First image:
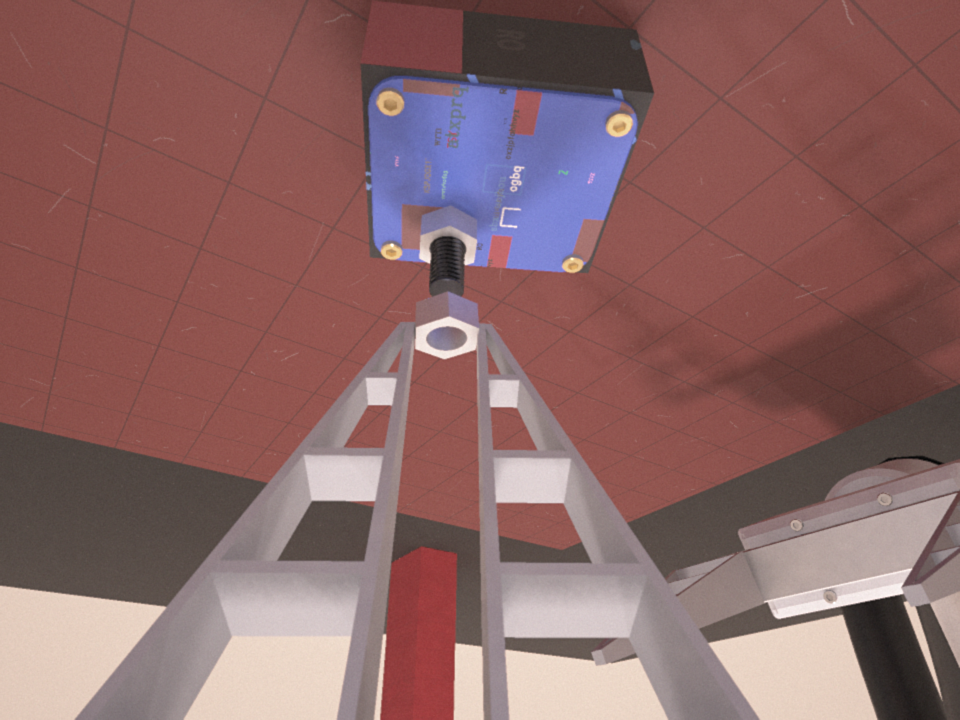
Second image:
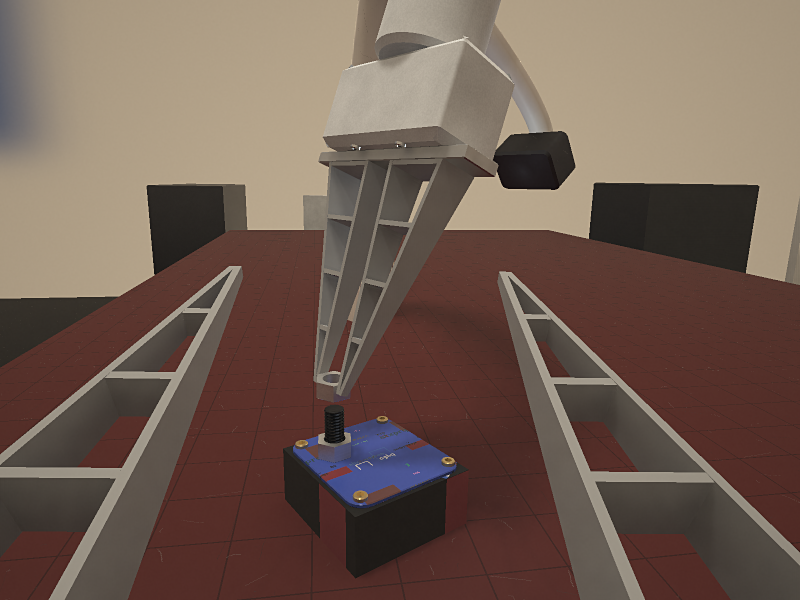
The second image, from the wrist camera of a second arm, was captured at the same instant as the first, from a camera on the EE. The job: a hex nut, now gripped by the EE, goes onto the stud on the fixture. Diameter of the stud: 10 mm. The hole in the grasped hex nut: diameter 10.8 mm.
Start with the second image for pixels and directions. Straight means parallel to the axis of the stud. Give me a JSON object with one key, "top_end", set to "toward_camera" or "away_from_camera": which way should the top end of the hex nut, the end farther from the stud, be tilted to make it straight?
{"top_end": "away_from_camera"}
